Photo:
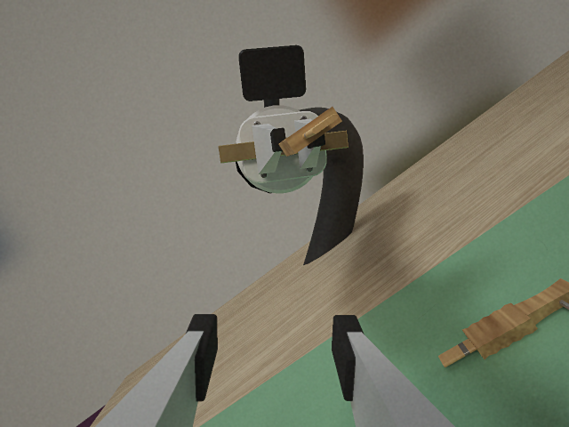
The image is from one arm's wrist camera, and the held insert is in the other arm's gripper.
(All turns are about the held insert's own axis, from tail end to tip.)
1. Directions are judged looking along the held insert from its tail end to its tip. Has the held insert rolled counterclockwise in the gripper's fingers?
no
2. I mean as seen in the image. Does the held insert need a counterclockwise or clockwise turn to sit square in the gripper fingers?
clockwise
